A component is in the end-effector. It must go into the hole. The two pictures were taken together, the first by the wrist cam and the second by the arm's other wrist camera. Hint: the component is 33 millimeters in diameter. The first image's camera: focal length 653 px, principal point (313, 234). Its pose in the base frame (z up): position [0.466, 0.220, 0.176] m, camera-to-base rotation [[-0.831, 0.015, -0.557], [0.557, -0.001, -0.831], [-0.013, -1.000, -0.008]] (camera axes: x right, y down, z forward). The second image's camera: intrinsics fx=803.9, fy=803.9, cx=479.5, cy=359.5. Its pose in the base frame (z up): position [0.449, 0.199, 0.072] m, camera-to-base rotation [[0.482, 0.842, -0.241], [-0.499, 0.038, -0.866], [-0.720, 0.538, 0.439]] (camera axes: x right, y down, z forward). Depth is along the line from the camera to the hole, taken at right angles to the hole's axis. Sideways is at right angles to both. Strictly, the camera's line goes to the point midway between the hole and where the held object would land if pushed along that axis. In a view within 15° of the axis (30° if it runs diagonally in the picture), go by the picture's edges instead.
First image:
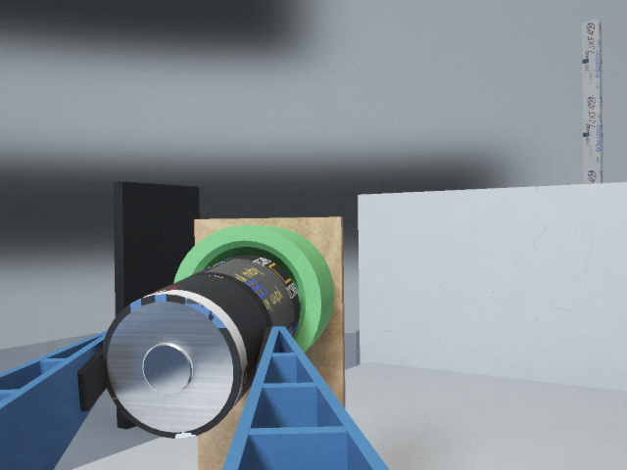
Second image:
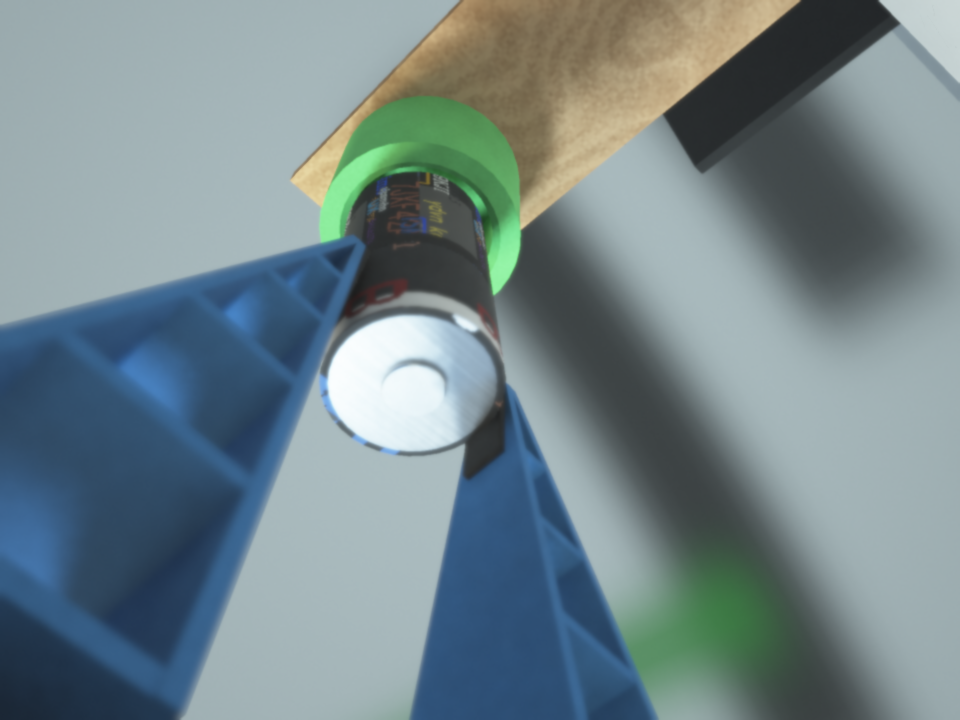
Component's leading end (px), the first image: (248, 307)
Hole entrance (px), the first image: (244, 302)
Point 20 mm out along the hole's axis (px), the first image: (226, 310)
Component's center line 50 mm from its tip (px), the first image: (187, 353)
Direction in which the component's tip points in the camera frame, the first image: [0.19, -0.11, 0.97]
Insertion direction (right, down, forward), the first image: [0.17, -0.01, 0.99]
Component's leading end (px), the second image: (415, 236)
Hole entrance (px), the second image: (420, 237)
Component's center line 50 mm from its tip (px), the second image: (413, 352)
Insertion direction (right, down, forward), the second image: [0.03, -0.61, 0.79]
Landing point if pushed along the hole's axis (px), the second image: (416, 229)
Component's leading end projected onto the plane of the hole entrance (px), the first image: (251, 305)
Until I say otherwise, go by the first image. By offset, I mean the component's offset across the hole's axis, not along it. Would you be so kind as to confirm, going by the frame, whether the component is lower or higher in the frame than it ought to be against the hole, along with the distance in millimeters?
Lower, 1.8 mm
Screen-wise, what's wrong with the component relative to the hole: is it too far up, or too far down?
It's too far down on the screen.
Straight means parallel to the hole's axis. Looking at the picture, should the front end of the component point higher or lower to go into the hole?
lower
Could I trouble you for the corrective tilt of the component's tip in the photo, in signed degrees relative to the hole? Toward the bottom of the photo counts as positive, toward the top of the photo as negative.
+4.7°
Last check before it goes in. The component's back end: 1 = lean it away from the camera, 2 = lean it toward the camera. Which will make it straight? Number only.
2
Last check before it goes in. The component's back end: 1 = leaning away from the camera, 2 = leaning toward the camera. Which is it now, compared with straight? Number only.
1
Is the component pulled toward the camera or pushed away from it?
pulled
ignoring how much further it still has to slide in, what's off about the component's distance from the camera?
it's too close
